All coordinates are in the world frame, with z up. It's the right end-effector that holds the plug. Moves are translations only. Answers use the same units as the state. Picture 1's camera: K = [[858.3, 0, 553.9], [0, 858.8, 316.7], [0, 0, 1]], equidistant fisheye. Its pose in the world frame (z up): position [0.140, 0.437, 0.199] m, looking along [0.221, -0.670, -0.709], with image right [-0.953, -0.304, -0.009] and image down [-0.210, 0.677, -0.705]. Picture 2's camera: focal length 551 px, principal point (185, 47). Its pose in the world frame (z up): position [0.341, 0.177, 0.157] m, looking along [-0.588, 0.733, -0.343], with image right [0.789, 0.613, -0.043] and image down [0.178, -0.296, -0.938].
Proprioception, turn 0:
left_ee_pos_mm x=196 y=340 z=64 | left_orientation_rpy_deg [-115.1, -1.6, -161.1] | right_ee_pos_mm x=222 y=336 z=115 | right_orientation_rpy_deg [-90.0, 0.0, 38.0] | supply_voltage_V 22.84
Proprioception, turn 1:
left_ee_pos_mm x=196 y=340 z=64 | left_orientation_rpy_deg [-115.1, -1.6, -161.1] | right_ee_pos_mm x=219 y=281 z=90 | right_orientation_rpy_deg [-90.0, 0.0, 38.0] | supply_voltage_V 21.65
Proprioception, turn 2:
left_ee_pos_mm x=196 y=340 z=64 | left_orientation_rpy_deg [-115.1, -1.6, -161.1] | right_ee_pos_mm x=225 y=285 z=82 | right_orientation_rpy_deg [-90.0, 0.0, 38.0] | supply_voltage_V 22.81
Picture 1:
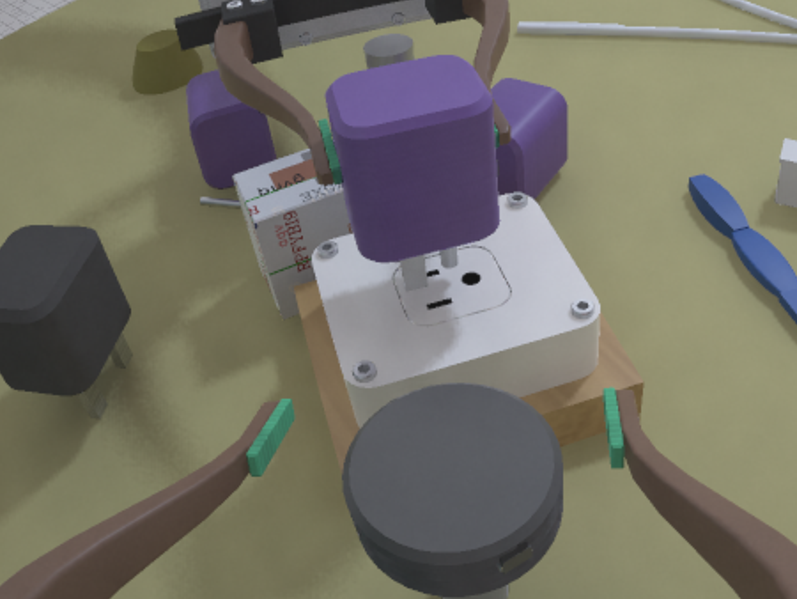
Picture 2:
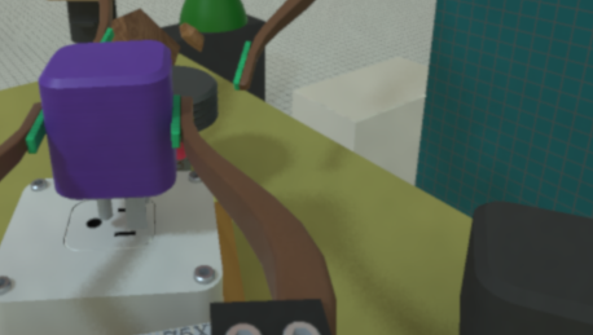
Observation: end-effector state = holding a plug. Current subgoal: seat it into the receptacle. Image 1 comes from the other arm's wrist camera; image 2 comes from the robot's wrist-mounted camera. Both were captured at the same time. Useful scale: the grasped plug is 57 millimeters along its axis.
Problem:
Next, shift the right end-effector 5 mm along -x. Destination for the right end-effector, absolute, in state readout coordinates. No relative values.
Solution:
x=220 y=285 z=82
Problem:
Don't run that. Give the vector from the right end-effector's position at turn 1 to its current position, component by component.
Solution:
x=6 y=4 z=-8
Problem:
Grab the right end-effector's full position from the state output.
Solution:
x=225 y=285 z=82
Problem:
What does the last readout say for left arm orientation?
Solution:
[-115.1, -1.6, -161.1]
